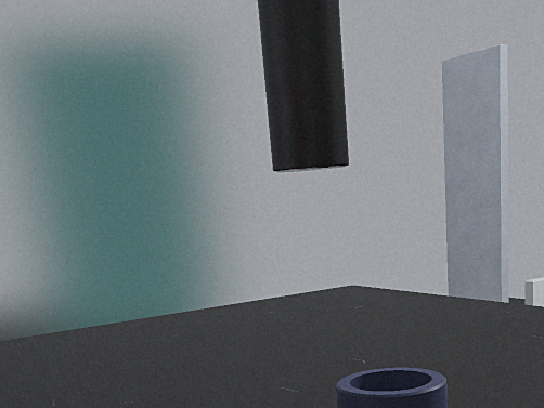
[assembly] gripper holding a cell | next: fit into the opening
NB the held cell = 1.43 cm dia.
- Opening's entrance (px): (390, 380)
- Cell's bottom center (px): (311, 169)
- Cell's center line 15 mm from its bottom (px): (304, 82)
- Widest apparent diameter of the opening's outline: 82 px
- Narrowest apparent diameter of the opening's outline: 20 px
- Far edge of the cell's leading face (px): (312, 170)
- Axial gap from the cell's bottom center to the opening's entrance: 39.6 mm
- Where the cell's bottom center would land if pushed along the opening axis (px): (326, 374)
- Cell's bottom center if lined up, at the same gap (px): (379, 162)

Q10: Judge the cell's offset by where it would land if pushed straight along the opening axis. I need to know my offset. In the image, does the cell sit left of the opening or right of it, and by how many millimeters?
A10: Left of it, 12.4 mm

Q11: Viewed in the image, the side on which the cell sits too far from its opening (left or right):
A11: Left

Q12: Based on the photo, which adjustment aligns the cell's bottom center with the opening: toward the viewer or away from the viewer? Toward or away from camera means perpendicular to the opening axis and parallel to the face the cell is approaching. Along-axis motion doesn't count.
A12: Toward

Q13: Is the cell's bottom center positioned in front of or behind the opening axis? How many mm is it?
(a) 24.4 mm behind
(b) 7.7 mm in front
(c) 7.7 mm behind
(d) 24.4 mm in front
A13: c
